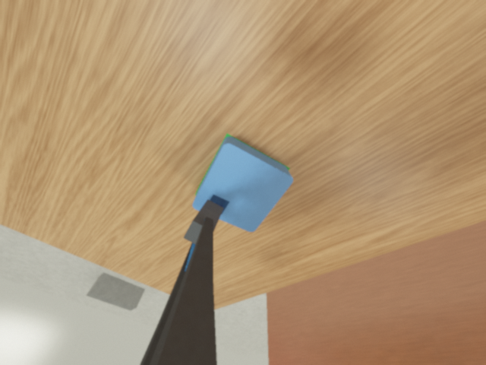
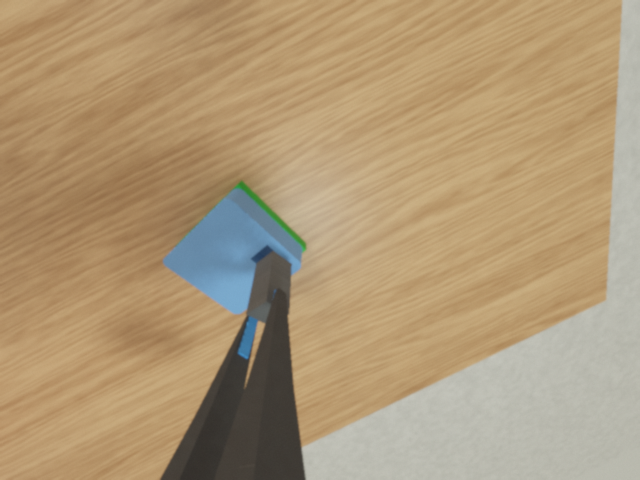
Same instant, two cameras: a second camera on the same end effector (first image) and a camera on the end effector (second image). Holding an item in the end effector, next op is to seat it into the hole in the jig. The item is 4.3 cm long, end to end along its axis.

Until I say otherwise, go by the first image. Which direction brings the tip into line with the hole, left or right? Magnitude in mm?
Right, 4.7 mm
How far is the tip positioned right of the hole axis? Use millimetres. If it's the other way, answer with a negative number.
-4.7
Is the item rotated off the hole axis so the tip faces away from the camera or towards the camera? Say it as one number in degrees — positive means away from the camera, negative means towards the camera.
9
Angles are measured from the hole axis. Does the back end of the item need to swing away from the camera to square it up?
Yes
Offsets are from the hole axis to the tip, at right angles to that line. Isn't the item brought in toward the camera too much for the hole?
No
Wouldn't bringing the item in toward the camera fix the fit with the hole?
Yes
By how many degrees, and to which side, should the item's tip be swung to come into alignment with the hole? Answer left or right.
8 degrees, left
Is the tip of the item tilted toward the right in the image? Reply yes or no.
yes
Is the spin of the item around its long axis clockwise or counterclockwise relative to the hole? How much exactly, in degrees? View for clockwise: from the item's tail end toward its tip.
0°
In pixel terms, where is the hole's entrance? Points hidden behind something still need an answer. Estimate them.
(217, 204)
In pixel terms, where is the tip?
(211, 210)
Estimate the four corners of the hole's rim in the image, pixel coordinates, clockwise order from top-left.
(213, 194), (229, 201), (221, 214), (205, 207)
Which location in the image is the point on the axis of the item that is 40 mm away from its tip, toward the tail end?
(199, 232)
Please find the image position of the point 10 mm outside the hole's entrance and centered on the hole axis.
(216, 210)
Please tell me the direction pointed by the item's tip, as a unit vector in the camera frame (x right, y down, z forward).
[0.09, -0.29, 0.95]
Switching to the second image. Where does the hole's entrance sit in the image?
(267, 259)
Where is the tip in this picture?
(274, 263)
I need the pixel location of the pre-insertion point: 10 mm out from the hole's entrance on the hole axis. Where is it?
(265, 267)
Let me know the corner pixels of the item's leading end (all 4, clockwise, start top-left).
(256, 263), (273, 250), (291, 263), (275, 275)
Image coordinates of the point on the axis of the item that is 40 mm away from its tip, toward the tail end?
(268, 309)
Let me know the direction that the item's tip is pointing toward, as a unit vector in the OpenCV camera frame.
[-0.06, -0.64, 0.76]
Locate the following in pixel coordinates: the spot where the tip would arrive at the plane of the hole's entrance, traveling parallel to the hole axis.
(275, 258)
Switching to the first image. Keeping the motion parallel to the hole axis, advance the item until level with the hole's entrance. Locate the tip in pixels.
(212, 206)
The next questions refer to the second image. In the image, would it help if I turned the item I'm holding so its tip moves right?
Yes
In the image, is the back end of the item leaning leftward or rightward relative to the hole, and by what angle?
Rightward, 6°
